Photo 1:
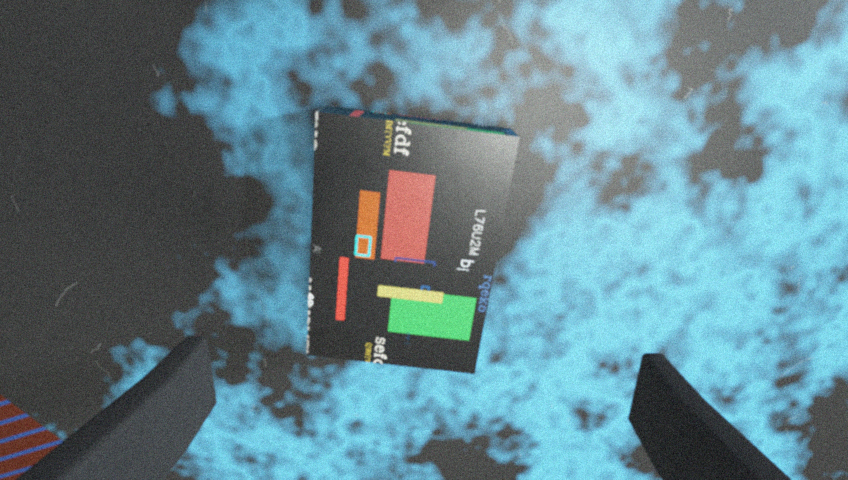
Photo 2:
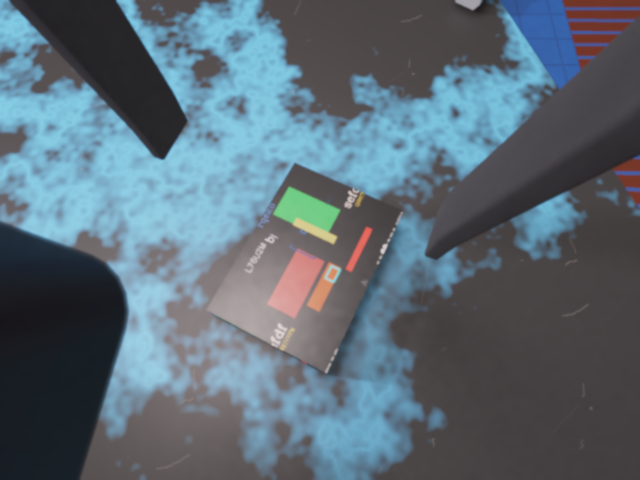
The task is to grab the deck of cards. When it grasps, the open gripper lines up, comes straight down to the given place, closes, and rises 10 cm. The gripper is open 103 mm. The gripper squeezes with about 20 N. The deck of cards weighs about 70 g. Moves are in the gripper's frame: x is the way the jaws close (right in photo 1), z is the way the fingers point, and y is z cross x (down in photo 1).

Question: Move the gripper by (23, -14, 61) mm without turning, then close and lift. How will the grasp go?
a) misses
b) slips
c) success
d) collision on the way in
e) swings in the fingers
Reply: d

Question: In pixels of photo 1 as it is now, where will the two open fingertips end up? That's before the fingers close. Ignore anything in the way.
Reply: (345, 233) and (640, 244)

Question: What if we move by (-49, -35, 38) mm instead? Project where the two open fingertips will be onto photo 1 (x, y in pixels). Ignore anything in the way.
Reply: (85, 186) and (436, 199)

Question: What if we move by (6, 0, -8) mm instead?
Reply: (223, 393) and (673, 410)
